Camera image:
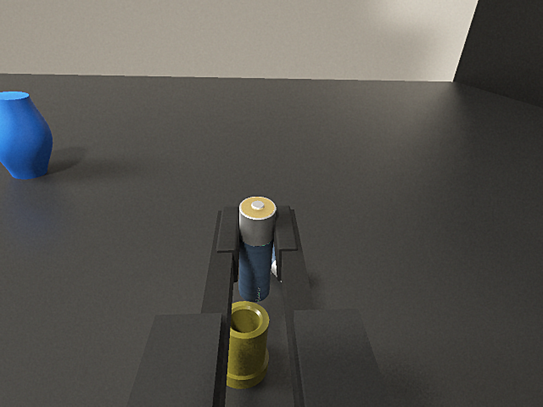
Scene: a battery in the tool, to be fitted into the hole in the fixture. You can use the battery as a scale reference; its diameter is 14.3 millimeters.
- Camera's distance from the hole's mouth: 18.6 cm
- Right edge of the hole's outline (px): (260, 319)
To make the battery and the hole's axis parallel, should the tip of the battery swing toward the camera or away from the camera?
Toward
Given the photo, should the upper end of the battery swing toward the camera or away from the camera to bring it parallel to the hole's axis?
Away
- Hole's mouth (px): (244, 318)
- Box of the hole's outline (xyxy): [229, 307, 260, 331]
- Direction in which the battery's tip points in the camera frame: [-0.06, 0.79, 0.61]
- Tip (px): (254, 290)
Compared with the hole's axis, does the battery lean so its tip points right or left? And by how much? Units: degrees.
Right, 2°
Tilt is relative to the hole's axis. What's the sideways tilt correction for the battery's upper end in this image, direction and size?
Right, 2°
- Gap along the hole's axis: 14.2 mm
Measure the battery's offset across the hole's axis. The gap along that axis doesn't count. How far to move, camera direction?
4.6 mm toward the camera.
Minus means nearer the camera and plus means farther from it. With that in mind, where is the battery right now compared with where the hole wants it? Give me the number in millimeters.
+4.6 mm
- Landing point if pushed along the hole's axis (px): (252, 312)
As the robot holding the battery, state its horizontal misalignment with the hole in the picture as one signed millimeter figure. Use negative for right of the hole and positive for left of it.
-3.5 mm
